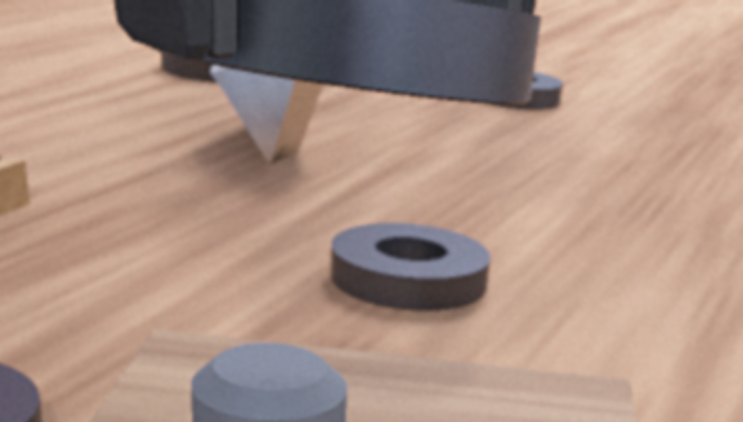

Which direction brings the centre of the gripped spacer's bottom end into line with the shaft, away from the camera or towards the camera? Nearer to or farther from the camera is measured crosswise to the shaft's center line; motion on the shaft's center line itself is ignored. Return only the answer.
towards

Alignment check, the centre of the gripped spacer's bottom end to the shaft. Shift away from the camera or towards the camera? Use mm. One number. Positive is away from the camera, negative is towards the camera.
-4.2

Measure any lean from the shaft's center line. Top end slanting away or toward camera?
away

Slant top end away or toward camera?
toward

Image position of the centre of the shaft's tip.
(270, 365)

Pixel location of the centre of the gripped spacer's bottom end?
(344, 74)

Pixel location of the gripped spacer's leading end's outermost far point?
(338, 62)

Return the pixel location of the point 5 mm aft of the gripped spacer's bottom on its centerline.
(349, 11)

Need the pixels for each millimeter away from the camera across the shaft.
4.5

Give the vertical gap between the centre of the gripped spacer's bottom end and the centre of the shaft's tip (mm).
25.9 mm

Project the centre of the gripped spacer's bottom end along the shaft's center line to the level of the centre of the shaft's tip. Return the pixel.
(334, 350)
